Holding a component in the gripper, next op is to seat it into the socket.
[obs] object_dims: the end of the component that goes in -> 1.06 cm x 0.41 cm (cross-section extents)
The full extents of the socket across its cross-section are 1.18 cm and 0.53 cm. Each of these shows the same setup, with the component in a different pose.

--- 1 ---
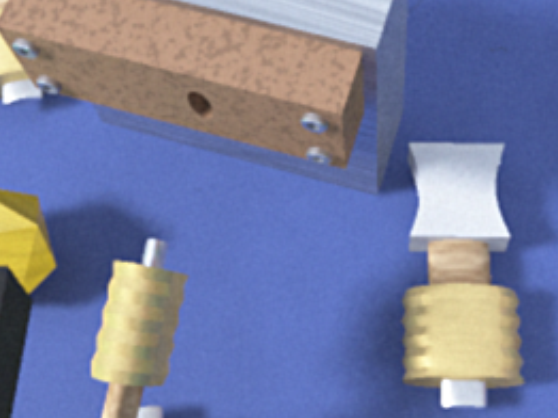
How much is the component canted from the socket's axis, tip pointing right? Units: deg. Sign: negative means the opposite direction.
-10

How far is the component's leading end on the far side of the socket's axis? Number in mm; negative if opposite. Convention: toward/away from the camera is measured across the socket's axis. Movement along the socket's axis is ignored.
8.2
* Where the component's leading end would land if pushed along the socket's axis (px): [206, 122]
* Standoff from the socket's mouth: 27.3 mm

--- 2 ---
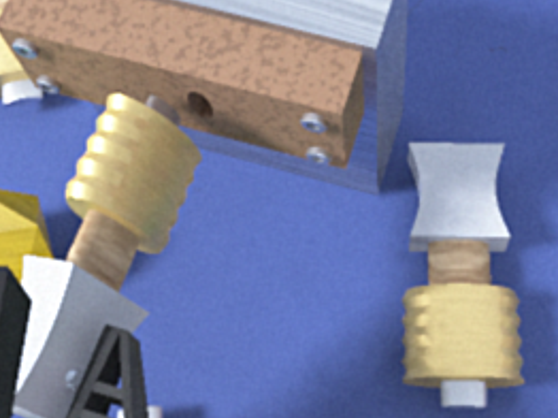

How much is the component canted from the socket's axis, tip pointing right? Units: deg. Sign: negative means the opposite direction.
0

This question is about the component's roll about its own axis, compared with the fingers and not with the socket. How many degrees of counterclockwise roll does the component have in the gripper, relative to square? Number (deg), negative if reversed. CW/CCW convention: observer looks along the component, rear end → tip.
18

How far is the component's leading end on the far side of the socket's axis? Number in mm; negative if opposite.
2.9
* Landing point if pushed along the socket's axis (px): [170, 98]
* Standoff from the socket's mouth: 2.3 mm

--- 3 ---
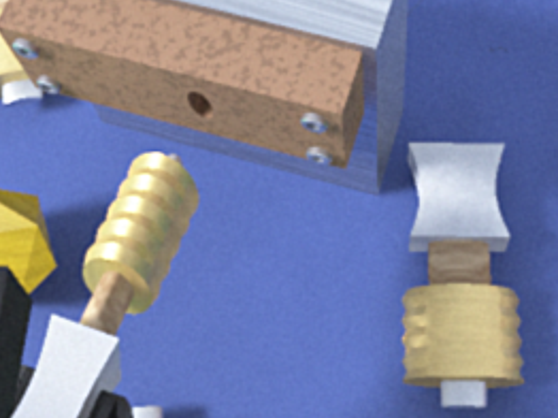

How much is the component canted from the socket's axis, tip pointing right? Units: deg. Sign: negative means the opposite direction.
3

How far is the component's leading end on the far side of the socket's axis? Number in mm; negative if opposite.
-0.4
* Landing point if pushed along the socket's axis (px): [200, 104]
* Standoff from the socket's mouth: 14.3 mm

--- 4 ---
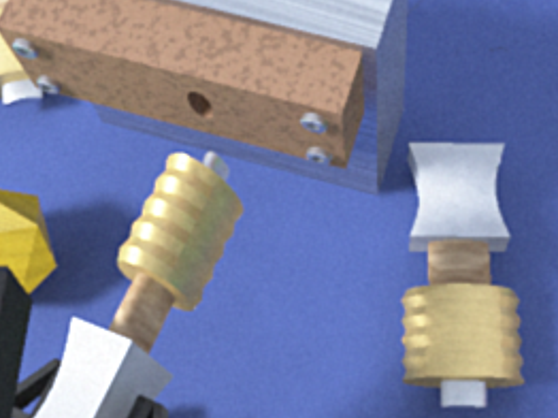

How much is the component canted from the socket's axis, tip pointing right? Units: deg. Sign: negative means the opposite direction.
5

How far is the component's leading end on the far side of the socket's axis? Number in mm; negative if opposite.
-3.5
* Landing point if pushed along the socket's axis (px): [238, 112]
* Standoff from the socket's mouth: 11.5 mm
